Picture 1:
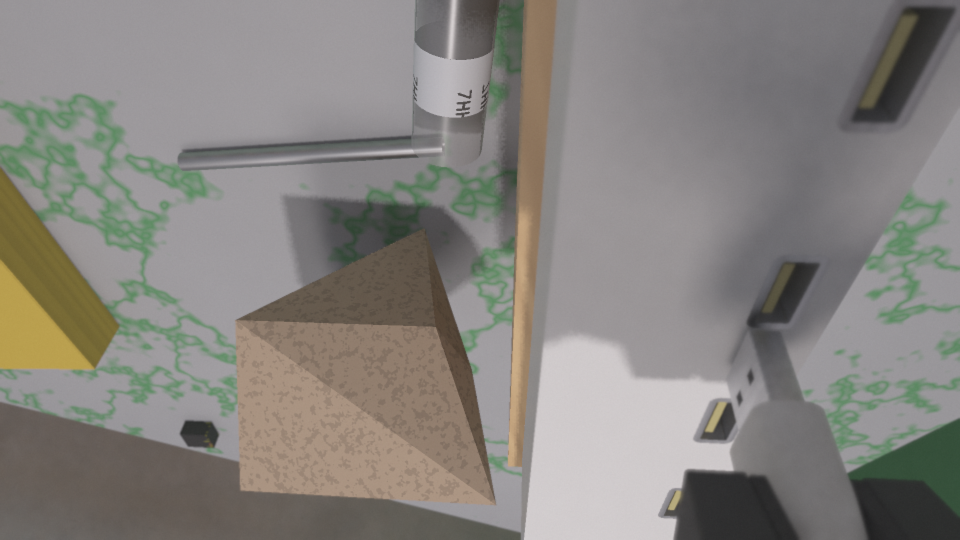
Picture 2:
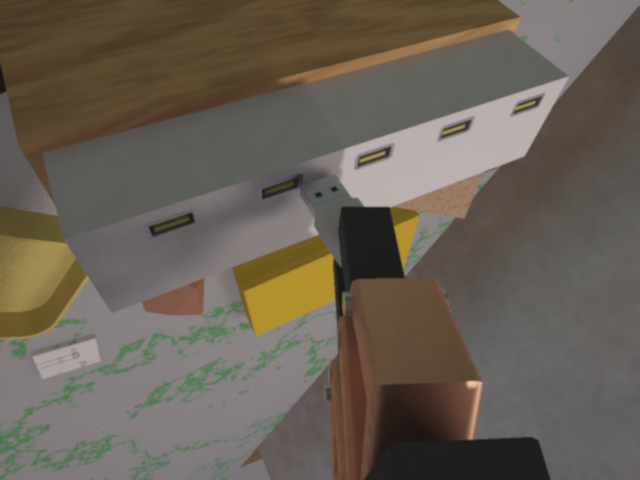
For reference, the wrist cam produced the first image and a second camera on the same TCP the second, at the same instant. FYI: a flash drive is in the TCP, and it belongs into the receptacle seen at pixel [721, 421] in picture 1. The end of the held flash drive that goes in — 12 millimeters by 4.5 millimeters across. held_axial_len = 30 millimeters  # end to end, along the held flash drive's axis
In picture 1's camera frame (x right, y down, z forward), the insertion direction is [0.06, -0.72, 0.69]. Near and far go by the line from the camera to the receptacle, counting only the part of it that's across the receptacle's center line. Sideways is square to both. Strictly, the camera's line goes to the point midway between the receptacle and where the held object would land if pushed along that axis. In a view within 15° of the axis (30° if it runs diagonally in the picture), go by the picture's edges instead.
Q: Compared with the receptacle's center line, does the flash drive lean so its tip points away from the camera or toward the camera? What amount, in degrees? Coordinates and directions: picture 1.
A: 0°

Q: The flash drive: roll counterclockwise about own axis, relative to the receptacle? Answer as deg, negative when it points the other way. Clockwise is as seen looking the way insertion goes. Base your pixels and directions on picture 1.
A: 0

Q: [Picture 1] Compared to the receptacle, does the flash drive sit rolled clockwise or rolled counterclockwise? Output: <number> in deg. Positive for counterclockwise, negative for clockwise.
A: 0

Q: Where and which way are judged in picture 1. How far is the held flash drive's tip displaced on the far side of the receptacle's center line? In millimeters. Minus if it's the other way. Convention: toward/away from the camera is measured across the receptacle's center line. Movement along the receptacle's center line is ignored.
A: -20.3

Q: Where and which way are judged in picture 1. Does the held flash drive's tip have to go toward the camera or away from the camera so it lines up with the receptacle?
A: Away

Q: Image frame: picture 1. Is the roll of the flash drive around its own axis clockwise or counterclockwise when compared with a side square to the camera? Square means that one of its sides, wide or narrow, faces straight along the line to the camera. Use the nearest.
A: Clockwise

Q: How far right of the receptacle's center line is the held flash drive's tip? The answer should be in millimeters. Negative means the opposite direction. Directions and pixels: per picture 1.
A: 6.8

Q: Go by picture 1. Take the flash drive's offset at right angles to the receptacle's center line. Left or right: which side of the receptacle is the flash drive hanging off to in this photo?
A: right

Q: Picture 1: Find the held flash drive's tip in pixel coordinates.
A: [751, 355]

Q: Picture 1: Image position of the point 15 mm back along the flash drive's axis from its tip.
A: [779, 450]

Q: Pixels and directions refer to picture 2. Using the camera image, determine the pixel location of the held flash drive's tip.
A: [317, 184]

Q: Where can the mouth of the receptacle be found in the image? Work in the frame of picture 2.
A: [374, 156]

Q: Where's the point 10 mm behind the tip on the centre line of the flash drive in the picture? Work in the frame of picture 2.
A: [332, 207]

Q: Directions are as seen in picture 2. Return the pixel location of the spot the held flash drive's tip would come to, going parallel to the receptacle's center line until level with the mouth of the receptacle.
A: [314, 180]

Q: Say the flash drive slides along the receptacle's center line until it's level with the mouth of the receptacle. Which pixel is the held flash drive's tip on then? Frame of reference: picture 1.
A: [748, 345]
